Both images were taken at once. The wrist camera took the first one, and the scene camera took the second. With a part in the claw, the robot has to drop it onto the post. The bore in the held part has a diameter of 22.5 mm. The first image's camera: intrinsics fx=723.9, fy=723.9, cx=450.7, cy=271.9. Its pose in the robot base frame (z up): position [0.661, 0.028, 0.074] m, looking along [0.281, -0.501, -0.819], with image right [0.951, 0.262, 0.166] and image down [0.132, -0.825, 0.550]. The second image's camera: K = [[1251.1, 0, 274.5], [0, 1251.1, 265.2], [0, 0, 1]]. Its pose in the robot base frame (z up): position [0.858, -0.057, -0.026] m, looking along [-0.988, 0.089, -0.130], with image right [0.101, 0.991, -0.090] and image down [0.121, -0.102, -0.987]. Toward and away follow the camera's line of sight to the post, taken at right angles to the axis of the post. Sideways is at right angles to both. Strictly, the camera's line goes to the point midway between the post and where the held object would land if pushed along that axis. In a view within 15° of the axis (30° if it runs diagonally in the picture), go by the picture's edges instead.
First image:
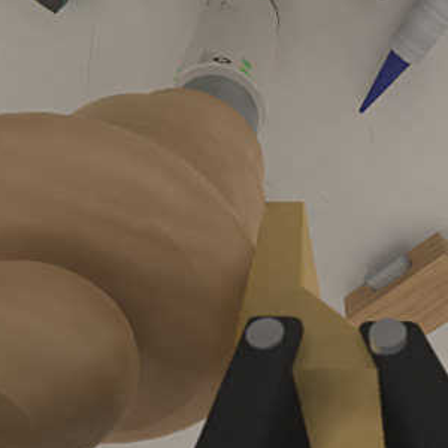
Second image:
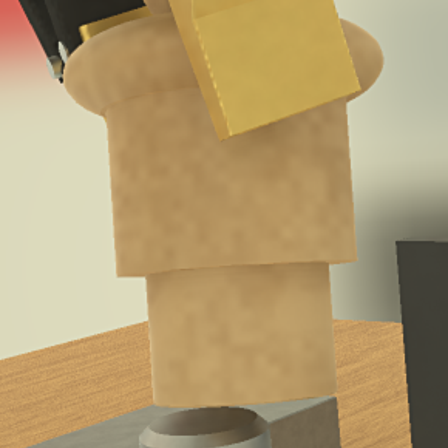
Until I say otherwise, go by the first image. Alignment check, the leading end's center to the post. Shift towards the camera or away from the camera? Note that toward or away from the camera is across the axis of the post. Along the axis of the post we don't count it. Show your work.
The first image: leading end at (190, 159), post at (196, 187)
The second image: leading end at (245, 398), post at (203, 420)
Let g be the gap along the axis, d the offset away from the first image's camera, and s the offset to the right in the first image
s ≈ -2.8 mm
In the first image it looks -5.3 mm out along the axis: 0.47 g + 0.88 d + 0.01 s = -5.3
In the second image it looks 3.0 mm out along the axis: 0.97 g + 0.03 d - 0.24 s = 3.0
Solving: g = 2.6 mm, d = -7.4 mm
So: away
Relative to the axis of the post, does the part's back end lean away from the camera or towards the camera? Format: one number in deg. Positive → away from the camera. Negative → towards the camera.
-1
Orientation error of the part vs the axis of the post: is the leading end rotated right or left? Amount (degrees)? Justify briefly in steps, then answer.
Leading end at (190, 159)
50 mm back along its center line: (97, 274)
If it were straight, that would be at (150, 292)
The difference has a component of 56.4 px left
At about 6.92 px/mm, that's 56.4 / 6.92 = 8.2 mm
Its back end leans asin(8.2 / 50) = 9° that way, so its leading end points right
So: right, 9 deg
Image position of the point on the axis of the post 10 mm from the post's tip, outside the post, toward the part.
(191, 208)
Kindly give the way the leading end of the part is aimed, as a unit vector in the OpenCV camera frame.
[-0.02, -0.49, 0.87]
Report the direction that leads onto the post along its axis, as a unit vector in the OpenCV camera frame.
[-0.17, -0.55, 0.82]
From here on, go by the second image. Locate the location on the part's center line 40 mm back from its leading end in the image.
(230, 166)
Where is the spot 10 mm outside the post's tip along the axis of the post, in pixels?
(197, 363)
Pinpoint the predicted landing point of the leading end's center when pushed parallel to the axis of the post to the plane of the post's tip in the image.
(247, 413)
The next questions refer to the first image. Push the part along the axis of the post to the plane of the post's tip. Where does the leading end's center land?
(192, 154)
